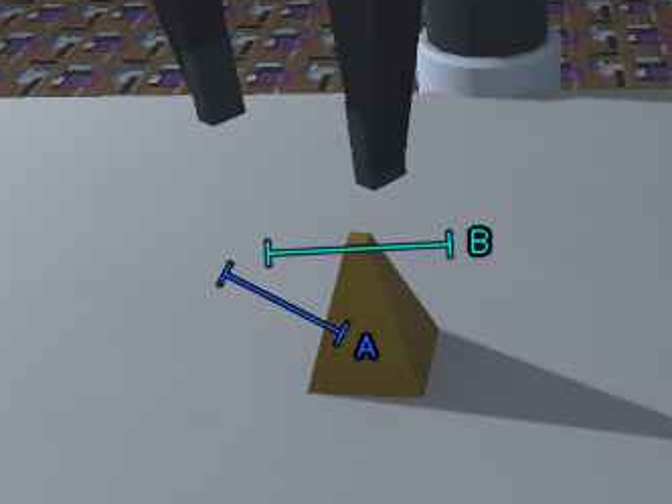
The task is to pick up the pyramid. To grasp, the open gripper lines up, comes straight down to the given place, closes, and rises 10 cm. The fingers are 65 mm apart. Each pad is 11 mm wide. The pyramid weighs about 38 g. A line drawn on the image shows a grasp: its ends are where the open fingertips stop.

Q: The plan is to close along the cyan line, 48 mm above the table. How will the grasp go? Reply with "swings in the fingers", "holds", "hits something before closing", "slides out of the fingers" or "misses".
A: holds
